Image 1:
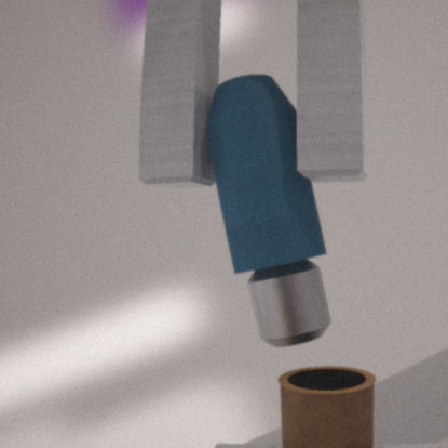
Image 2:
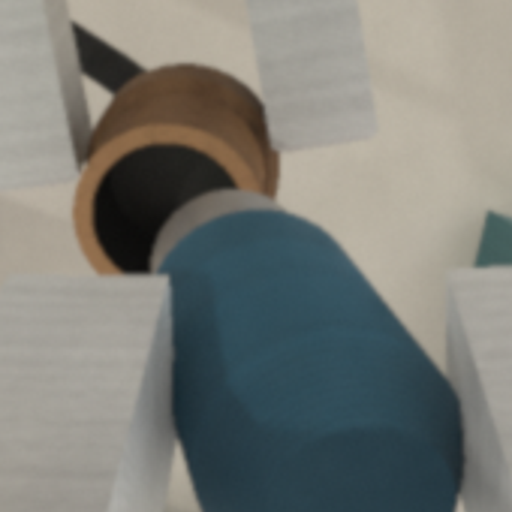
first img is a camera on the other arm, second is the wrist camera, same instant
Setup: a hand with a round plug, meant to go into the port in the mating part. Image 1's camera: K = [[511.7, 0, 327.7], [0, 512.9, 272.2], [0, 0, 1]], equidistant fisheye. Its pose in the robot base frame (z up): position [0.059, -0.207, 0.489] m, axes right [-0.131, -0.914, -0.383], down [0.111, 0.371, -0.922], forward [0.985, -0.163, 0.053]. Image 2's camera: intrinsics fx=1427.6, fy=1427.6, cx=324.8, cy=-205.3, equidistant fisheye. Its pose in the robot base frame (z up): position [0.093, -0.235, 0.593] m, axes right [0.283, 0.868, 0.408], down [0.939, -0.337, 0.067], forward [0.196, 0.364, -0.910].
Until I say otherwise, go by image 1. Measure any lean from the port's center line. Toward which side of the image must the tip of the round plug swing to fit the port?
Left
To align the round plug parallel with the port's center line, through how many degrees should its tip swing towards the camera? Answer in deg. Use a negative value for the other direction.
-2
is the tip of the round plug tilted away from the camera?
no
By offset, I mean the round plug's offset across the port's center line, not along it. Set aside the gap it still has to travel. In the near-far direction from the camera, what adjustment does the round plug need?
Move it nearer the camera.
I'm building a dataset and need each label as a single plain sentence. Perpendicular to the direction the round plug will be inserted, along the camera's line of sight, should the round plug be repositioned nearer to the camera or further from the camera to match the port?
It should be repositioned nearer to the camera.
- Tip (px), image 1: (297, 340)
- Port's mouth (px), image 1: (326, 378)
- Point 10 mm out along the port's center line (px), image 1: (326, 323)
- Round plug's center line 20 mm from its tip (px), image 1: (273, 230)
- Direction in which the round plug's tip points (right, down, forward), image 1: [0.21, 0.98, 0.05]
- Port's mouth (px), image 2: (168, 217)
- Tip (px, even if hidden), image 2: (226, 257)
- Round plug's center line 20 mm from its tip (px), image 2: (269, 340)
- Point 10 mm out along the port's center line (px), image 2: (157, 251)
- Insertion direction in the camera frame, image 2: [-0.02, 0.00, 1.00]
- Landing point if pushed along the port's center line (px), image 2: (230, 234)
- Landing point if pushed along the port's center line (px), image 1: (298, 375)
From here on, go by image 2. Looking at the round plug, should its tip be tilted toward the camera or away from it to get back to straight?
toward
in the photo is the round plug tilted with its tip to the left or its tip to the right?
left
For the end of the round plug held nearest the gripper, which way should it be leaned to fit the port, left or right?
left
